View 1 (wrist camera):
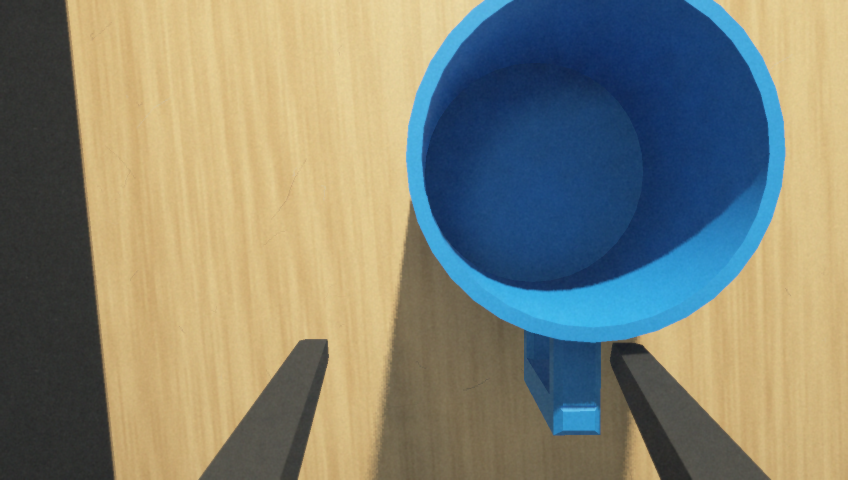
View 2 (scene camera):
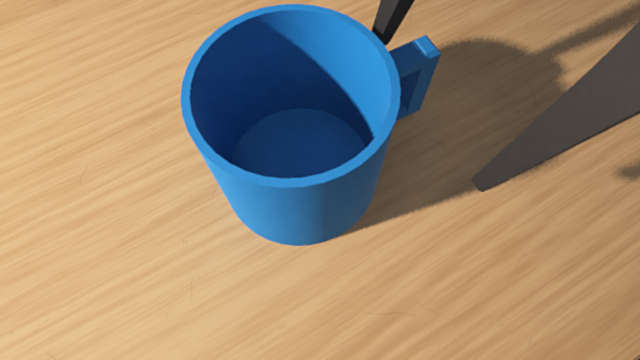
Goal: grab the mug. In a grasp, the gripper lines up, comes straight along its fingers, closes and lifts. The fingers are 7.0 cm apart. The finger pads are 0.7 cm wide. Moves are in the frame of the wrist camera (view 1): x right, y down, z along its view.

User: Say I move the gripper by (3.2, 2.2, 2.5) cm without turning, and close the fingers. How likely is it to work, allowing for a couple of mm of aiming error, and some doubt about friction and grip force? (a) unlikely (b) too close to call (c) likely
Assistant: b

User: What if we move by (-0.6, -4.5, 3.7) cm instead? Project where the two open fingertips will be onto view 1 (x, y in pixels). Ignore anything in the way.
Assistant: (328, 181) and (551, 183)
